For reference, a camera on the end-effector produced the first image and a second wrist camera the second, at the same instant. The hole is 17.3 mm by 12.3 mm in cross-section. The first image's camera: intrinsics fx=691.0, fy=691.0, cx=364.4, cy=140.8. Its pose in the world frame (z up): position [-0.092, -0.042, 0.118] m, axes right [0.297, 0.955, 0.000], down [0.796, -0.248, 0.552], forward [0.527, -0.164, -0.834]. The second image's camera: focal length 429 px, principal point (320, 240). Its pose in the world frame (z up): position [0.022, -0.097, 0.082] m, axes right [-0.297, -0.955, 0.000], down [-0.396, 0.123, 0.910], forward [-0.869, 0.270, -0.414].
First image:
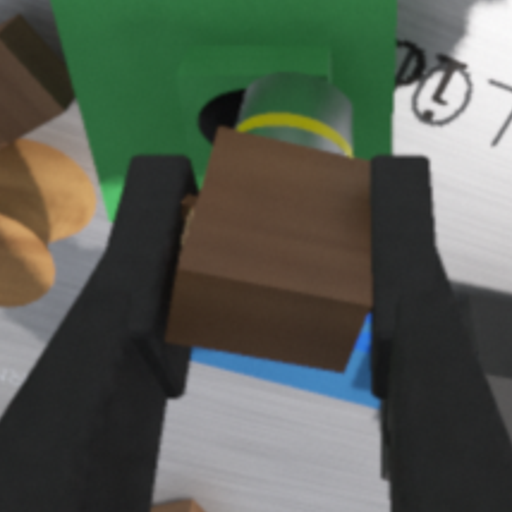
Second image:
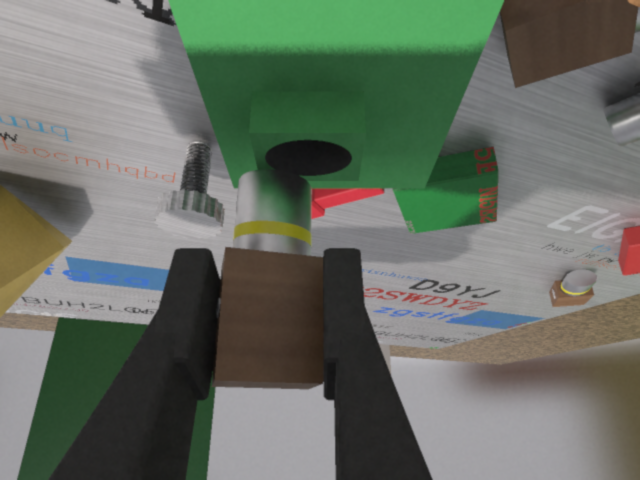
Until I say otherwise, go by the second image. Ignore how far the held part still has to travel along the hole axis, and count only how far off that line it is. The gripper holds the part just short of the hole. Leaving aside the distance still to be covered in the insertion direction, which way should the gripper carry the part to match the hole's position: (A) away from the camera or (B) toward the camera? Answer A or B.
B
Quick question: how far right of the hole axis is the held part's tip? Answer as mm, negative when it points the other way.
-6
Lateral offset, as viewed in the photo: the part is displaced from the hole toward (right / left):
Left
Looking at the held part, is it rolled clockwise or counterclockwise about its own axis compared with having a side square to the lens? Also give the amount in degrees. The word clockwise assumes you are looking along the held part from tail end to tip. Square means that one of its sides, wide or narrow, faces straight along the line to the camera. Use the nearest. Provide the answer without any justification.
clockwise, 9 degrees
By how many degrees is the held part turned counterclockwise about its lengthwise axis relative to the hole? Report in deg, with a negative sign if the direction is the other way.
-16
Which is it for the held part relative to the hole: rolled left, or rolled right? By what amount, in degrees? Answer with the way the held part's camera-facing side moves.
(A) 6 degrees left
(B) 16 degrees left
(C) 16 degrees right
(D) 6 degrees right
C
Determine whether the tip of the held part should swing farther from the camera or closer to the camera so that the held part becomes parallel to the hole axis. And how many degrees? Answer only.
0 degrees
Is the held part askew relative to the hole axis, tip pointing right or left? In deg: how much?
0 degrees
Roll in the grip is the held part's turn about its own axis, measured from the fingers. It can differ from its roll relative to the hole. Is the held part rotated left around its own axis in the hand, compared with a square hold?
no
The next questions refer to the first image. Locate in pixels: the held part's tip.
(300, 103)
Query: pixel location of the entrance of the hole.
(256, 124)
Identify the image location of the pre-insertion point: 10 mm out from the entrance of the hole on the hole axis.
(246, 164)
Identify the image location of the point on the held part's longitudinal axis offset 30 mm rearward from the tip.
(277, 250)
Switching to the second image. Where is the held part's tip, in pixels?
(275, 183)
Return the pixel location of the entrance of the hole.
(308, 158)
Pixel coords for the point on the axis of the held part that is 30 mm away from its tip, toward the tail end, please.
(268, 327)
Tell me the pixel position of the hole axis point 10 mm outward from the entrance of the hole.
(307, 202)
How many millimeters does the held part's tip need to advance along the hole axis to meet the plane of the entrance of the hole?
2 mm
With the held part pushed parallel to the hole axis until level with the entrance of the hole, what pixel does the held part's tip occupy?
(276, 173)
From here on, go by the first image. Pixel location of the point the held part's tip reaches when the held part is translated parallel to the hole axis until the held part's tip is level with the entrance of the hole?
(301, 94)
